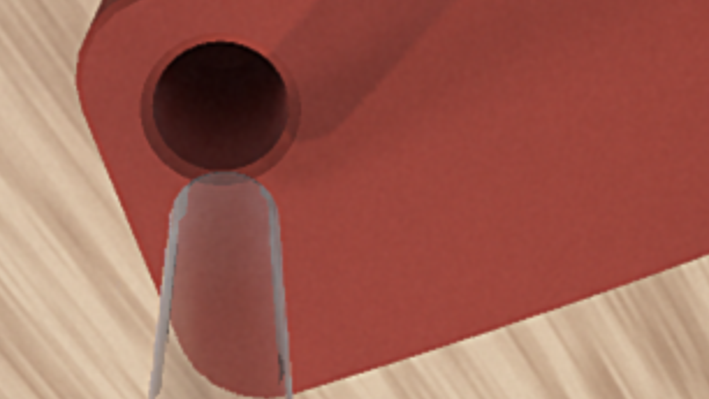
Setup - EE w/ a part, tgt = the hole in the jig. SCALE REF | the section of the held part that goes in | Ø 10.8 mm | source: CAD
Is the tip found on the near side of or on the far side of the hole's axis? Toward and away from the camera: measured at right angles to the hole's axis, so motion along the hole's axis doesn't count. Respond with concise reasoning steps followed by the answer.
Tip at (224, 218), hole at (220, 110)
Gap along the axis ≈ 11.1 mm
Pushed straight in, it lands at (225, 177)
Its miss has a component of 67.0 px to the far side
Scale that way ≈ 8.84 px/mm
Offset = 67.0 / 8.84 = 7.6 mm
Answer: far side
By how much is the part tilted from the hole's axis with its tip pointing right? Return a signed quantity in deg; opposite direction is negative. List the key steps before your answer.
Tip at (224, 218)
30 mm back along its center line: (221, 369)
If it were straight, that would be at (221, 369)
The difference has a component of 0.0 px left
At about 12.88 px/mm, that's 0.0 / 12.88 = 0.0 mm
Its rear end leans asin(0.0 / 30) = 0° that way
Answer: 0
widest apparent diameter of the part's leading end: 98 px
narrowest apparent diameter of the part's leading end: 89 px
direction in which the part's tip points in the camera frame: [0.00, -0.30, 0.95]
